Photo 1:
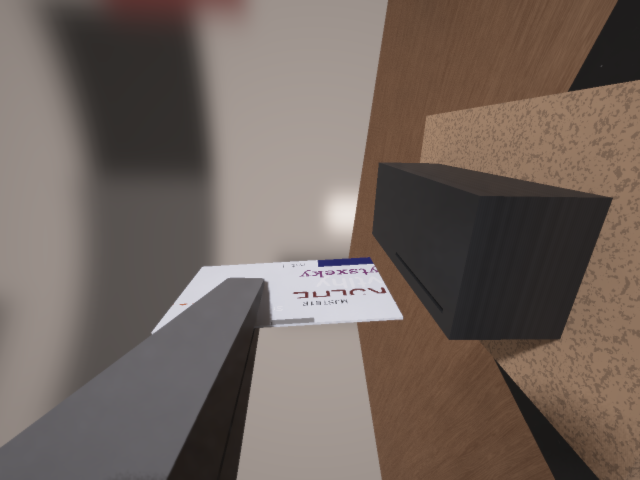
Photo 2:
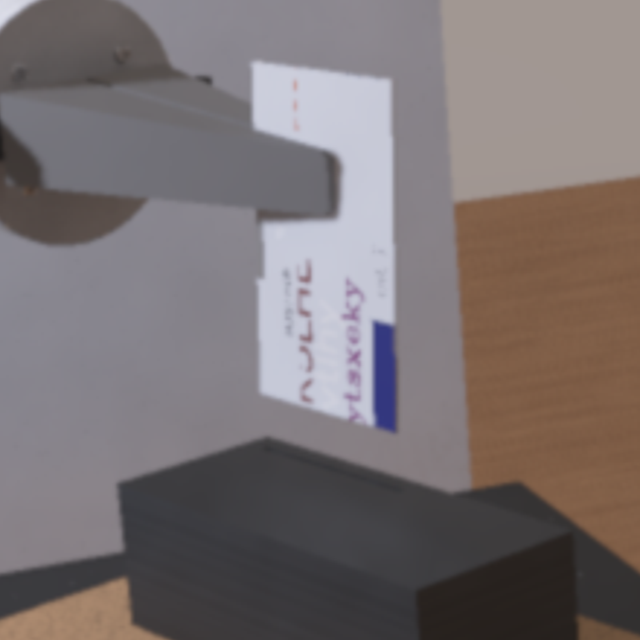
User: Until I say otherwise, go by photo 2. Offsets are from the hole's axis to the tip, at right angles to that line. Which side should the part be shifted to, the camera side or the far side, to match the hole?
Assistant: The camera side, 2.5 mm.
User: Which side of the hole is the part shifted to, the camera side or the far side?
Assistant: The far side, 2.5 mm.
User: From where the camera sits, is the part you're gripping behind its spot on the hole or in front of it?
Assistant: Behind
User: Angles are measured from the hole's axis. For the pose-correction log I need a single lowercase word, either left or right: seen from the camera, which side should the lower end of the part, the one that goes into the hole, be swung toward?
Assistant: right
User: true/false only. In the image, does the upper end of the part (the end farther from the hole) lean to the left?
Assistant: false
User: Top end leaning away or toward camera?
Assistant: away
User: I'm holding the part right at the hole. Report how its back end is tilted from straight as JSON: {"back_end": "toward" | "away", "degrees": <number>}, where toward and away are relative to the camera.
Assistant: {"back_end": "away", "degrees": 2}
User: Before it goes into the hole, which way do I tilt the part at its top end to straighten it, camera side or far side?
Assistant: Camera side
